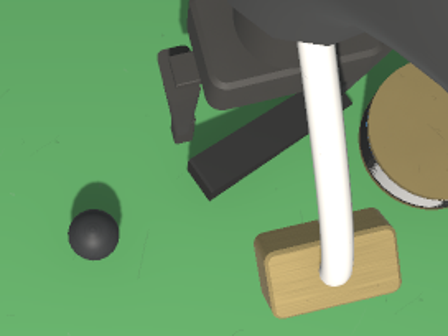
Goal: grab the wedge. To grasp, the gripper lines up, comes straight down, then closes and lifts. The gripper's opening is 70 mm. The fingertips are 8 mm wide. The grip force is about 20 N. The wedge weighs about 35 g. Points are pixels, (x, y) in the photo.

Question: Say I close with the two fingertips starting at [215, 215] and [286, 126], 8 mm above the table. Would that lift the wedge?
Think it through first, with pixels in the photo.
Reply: Way in: a finger hits the wedge at [283, 119].
Answer: No.
